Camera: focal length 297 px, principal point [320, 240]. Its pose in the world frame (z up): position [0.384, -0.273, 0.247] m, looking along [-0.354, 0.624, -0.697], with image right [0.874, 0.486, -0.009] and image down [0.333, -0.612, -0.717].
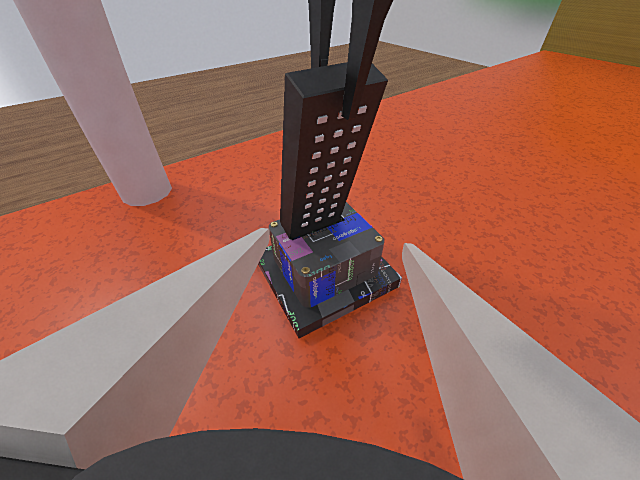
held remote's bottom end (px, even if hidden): [310, 221]
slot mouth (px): [313, 222]
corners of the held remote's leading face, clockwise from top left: [280, 222], [328, 205], [338, 220], [290, 239]
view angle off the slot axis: 49°
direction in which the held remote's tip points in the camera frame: [-0.13, 0.50, 0.86]
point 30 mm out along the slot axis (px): [312, 193]
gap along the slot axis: 3.0 mm
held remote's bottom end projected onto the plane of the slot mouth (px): [310, 224]
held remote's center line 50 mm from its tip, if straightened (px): [307, 169]
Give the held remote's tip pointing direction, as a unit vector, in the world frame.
[-0.26, 0.17, -0.95]
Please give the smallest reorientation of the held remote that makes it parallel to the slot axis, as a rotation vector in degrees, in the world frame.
[-10, -15, 0]
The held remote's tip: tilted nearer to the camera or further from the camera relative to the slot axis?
further
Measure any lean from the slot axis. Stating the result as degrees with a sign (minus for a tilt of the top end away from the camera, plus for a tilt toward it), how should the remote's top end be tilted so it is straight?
-16°
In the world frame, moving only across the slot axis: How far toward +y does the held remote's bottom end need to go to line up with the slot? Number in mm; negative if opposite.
3.4
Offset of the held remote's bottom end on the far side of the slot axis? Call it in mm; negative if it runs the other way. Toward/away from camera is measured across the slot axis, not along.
-2.4
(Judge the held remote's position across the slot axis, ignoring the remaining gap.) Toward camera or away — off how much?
2.4 mm toward the camera.
